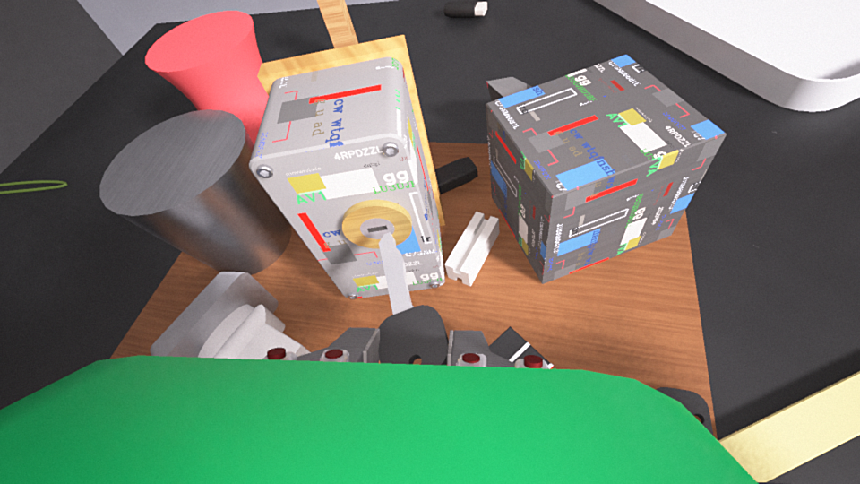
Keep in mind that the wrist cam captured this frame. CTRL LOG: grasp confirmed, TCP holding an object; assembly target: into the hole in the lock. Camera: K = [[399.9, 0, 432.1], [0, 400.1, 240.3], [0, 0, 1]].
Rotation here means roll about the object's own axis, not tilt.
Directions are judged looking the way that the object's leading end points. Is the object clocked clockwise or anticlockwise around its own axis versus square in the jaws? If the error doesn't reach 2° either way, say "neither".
anticlockwise
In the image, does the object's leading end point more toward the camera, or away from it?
away
